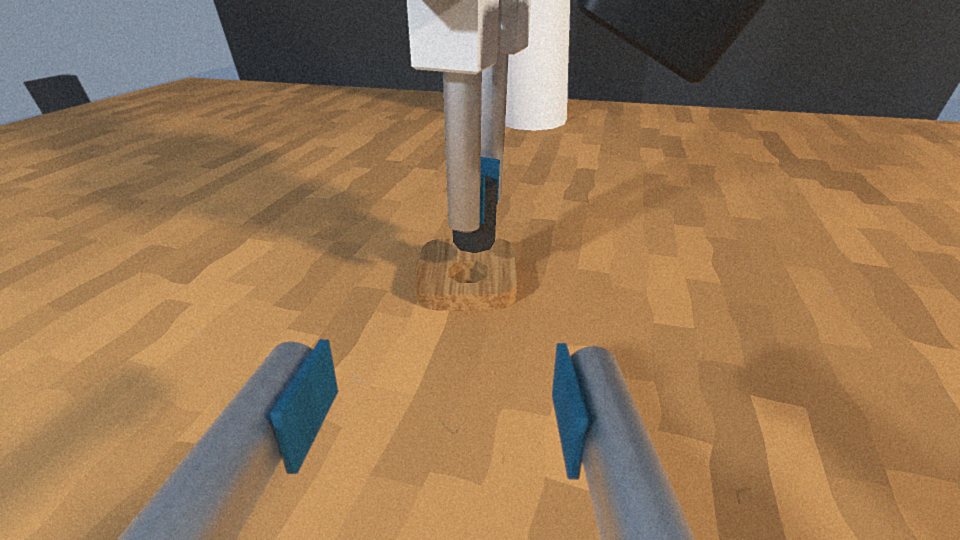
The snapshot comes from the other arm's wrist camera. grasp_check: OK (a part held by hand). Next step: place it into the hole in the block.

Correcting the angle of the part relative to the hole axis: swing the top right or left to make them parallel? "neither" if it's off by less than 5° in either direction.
neither
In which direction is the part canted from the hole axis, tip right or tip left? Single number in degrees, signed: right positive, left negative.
-2
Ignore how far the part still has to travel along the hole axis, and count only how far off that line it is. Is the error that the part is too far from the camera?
Yes
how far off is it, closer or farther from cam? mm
farther, 5.2 mm
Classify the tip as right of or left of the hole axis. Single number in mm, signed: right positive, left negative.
3.5
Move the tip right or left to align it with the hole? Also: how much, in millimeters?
3.5 mm left
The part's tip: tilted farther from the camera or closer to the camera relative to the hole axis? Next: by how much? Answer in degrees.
1° closer
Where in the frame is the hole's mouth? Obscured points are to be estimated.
(468, 271)
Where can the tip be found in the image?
(474, 242)
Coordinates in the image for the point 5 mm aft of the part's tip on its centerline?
(474, 234)
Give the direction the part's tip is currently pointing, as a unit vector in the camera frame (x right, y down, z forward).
[-0.02, 0.81, 0.58]
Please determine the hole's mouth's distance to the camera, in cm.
21.3 cm
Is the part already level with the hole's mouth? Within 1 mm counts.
No
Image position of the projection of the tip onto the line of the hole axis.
(467, 248)
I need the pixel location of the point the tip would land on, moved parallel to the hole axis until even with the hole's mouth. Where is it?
(474, 265)
